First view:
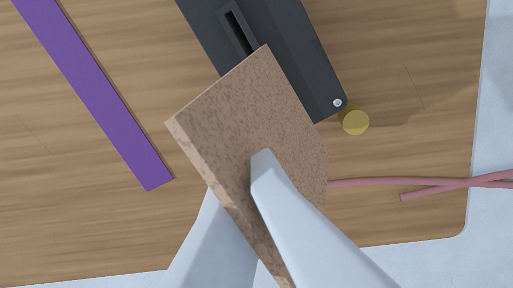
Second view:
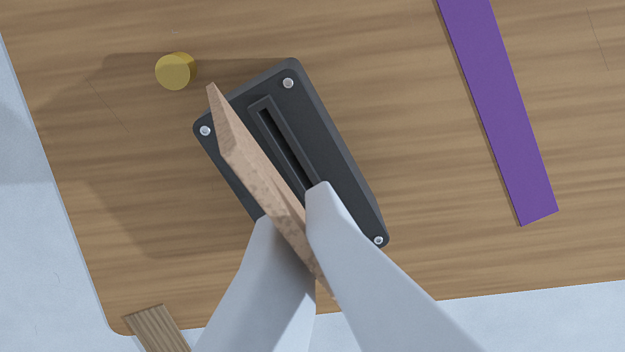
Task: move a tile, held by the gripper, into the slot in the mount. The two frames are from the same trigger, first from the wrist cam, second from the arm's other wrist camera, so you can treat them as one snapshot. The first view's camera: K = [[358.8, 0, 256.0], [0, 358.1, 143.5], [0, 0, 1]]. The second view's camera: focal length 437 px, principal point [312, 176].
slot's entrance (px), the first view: [260, 71]
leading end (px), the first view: [296, 101]
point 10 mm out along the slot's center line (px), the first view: [261, 75]
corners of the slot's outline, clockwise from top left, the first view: [224, 14], [231, 10], [293, 122], [286, 126]
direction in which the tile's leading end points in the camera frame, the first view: [0.22, -0.41, 0.89]
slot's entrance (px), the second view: [299, 172]
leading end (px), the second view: [256, 148]
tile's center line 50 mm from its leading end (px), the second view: [278, 190]
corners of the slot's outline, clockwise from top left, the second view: [257, 112], [265, 107], [337, 226], [330, 230]
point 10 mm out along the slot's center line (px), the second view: [299, 181]
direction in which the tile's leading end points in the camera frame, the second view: [-0.25, -0.30, 0.92]
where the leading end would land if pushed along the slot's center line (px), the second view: [258, 143]
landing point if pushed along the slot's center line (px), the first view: [294, 97]

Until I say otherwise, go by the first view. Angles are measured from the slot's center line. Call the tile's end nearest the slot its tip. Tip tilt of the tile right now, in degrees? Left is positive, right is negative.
-14°

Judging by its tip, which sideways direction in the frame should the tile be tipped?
Left

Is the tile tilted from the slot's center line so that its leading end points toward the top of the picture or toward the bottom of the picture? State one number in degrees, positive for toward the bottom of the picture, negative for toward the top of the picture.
-3

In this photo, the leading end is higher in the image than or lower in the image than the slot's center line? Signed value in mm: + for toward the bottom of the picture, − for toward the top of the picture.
13

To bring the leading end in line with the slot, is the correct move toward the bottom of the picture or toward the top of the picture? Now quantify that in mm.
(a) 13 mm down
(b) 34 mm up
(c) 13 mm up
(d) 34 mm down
c

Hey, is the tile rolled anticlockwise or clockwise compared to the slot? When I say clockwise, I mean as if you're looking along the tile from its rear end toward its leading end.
anticlockwise

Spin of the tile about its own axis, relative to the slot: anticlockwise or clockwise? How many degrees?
anticlockwise, 3°

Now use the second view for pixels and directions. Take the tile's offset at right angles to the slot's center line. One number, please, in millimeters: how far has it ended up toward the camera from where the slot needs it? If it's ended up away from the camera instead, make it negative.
+10 mm
